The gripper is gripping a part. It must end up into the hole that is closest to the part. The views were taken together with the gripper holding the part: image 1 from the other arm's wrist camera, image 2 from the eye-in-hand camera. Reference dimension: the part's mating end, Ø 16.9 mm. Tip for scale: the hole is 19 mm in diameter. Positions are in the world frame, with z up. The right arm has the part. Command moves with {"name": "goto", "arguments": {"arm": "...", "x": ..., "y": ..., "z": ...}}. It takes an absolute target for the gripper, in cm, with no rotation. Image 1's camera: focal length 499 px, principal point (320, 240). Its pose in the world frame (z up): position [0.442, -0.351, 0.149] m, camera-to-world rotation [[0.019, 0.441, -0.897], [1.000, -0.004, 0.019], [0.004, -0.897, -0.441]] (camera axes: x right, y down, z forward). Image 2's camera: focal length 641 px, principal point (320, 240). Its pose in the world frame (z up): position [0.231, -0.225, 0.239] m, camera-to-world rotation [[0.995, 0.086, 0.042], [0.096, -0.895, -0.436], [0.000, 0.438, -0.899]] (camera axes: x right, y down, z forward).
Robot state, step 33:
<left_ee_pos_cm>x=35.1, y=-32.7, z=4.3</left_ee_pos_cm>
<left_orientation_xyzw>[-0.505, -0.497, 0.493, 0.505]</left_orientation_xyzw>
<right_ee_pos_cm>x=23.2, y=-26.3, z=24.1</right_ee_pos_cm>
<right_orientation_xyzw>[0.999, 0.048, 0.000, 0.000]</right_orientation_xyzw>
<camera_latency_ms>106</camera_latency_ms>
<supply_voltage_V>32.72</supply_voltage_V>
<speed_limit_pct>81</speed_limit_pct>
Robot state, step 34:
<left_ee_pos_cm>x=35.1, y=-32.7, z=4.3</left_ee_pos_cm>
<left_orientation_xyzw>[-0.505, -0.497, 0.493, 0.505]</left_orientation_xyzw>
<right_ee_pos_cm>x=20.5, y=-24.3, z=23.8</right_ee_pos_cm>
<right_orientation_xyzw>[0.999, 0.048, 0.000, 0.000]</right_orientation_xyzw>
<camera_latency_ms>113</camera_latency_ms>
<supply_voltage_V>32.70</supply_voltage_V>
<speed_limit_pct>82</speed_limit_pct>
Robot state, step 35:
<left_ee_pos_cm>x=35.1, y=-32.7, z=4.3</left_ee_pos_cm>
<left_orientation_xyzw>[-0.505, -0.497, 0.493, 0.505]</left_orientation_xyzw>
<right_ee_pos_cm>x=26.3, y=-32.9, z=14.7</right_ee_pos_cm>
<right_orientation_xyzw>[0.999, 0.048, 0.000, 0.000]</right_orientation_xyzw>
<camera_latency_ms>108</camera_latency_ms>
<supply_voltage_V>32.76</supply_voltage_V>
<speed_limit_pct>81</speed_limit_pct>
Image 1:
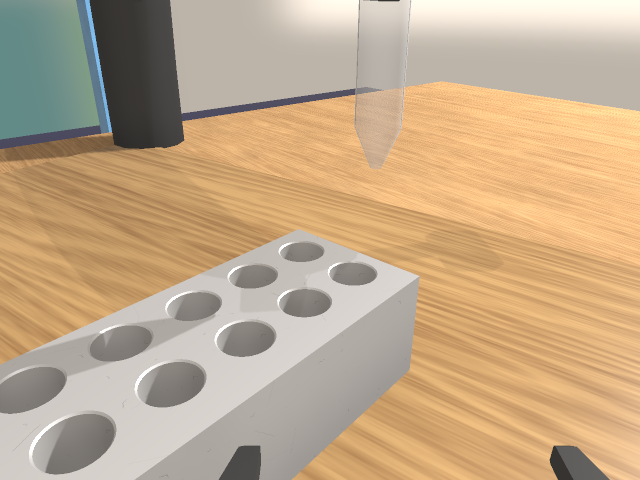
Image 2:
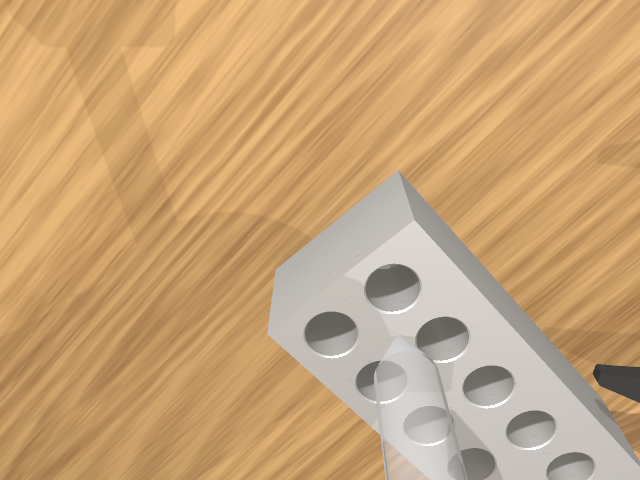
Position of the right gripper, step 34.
x=20.5, y=-24.3, z=23.8
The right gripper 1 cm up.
{"name": "goto", "arguments": {"arm": "right", "x": 26.3, "y": -32.9, "z": 15.7}}
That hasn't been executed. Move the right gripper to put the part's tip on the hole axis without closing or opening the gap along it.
{"name": "goto", "arguments": {"arm": "right", "x": 26.7, "y": -33.7, "z": 14.7}}
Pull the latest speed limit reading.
81%
